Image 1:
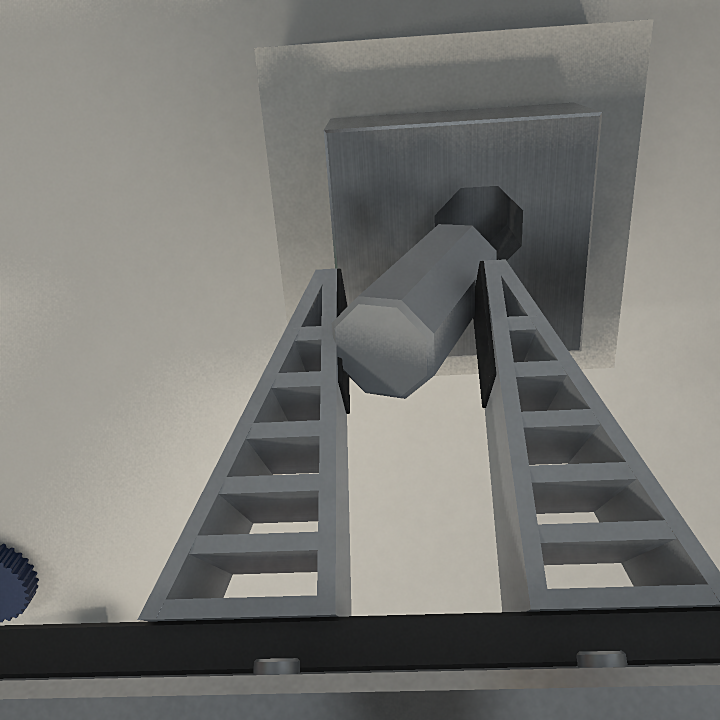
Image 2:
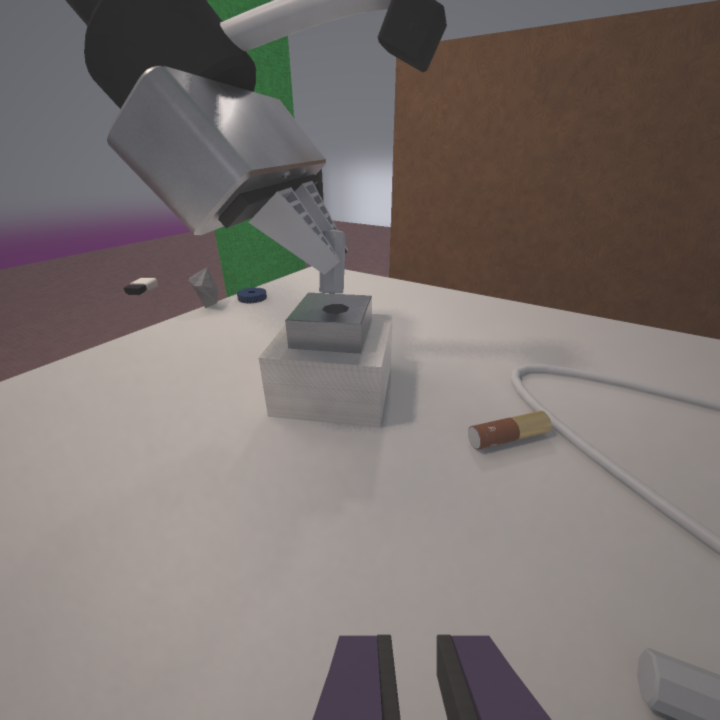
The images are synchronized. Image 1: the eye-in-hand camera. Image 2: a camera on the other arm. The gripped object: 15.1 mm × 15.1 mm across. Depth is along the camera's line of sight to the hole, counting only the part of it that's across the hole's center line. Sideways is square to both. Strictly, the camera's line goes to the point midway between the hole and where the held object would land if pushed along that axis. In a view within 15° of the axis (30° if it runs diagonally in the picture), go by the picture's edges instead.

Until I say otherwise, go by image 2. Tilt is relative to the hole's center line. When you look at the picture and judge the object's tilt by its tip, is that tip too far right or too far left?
The tip is too far left.
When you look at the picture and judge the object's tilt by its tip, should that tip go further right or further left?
The tip should go further right.
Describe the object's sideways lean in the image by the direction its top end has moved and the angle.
Right, 4°
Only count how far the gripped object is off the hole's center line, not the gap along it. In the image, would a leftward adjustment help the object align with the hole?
No
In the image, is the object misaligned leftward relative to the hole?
Yes
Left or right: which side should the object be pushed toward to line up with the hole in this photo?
right
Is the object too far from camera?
Yes
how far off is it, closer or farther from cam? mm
farther, 5.8 mm
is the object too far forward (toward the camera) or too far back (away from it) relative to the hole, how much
too far back, 5.8 mm
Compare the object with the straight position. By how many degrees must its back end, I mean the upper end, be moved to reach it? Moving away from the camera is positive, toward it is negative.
-21°
